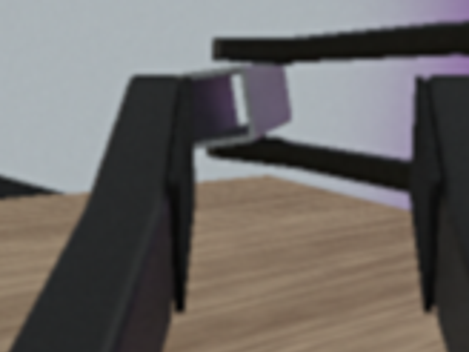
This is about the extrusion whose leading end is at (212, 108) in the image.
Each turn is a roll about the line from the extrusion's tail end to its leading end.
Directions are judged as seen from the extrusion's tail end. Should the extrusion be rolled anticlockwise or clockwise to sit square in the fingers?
Anticlockwise
